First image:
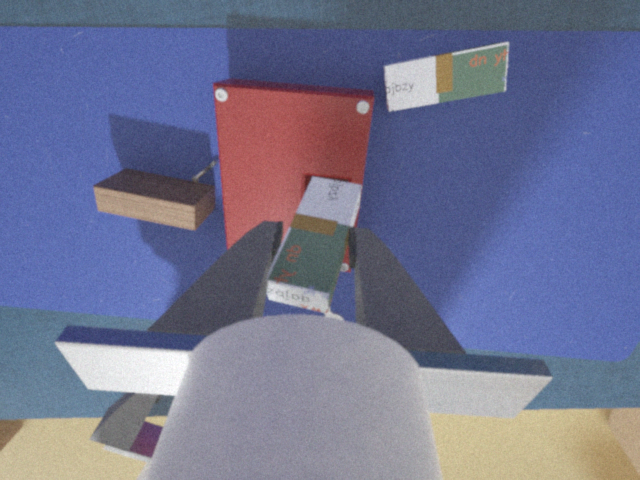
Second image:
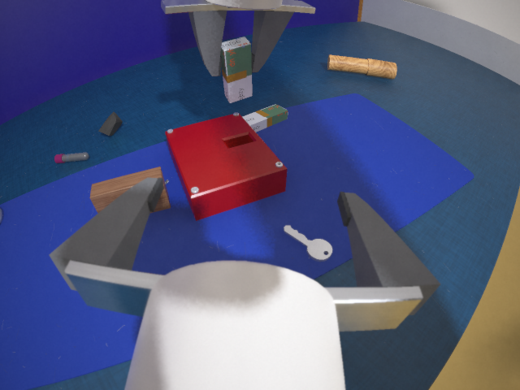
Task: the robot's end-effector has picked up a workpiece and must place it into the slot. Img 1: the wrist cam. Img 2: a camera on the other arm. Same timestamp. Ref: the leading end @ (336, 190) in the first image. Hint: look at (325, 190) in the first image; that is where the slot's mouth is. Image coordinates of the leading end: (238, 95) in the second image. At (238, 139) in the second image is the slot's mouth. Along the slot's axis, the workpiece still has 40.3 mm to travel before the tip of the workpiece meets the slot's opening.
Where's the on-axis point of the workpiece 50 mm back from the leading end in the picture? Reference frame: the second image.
(235, 55)
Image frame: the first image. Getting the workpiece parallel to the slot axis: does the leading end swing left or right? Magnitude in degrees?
Left, 5.5°
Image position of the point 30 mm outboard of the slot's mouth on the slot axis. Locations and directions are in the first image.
(320, 210)
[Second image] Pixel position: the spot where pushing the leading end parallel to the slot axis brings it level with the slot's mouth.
(240, 130)
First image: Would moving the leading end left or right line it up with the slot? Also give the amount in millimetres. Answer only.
Left, 5.9 mm
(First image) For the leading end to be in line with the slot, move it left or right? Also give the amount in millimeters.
Left, 5.9 mm
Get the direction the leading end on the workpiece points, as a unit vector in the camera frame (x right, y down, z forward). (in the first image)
[0.26, -0.72, 0.65]
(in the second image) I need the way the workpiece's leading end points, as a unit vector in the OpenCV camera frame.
[0.01, 0.43, 0.90]
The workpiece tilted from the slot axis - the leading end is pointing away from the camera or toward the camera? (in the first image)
Toward
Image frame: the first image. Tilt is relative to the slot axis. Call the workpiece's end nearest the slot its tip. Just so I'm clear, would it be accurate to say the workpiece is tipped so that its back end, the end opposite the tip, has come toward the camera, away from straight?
No
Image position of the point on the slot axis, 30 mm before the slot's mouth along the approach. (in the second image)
(237, 113)
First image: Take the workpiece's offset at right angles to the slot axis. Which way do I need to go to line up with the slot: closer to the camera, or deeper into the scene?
Deeper into the scene.
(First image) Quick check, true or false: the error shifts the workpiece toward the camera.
True
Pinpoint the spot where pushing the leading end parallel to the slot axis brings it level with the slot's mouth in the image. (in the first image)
(341, 165)
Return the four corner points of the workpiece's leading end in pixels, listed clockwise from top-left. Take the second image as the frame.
(225, 95), (246, 88), (251, 96), (230, 103)
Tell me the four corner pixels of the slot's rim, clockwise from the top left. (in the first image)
(304, 175), (348, 180), (345, 204), (303, 199)
